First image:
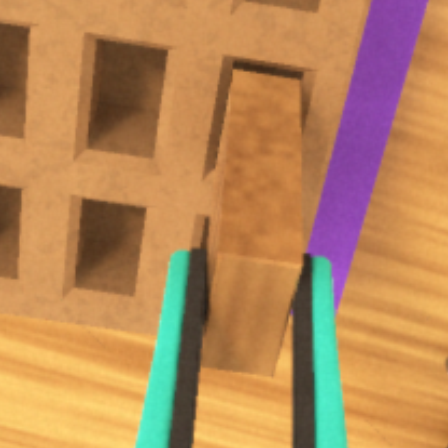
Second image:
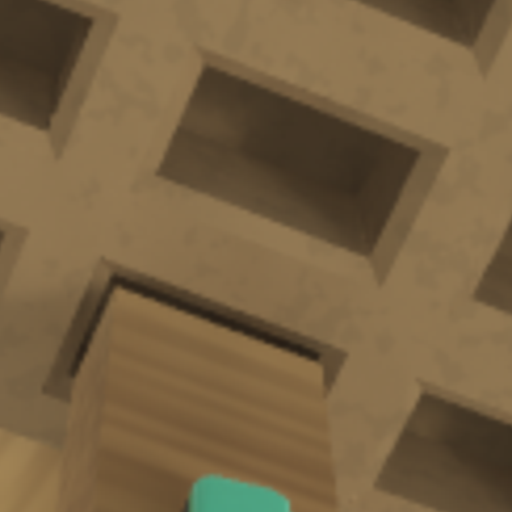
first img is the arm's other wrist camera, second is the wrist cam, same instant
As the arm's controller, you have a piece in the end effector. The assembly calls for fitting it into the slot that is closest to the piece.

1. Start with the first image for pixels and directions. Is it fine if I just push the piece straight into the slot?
Yes. It's lined up and straight, so push it straight in.

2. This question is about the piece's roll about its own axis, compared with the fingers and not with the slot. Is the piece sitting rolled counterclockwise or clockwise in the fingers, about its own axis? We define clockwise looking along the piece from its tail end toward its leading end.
Clockwise
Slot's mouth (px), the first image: (257, 128)
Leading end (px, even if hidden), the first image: (256, 127)
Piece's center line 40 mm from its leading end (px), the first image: (249, 274)
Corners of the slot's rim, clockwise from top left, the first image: (233, 66), (304, 78), (279, 185), (213, 174)
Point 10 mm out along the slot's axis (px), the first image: (255, 160)
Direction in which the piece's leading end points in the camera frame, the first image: [0.03, -0.62, 0.78]
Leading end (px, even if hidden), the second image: (197, 372)
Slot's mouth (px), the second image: (194, 373)
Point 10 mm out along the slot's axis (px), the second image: (193, 420)
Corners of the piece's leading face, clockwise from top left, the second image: (118, 289), (315, 364), (272, 450), (79, 379)
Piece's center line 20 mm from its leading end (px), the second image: (196, 471)
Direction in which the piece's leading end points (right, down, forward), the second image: [0.00, -0.38, 0.93]
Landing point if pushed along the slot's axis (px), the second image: (197, 371)
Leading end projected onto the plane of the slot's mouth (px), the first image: (256, 126)

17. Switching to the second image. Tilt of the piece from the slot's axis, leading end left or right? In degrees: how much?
0 degrees
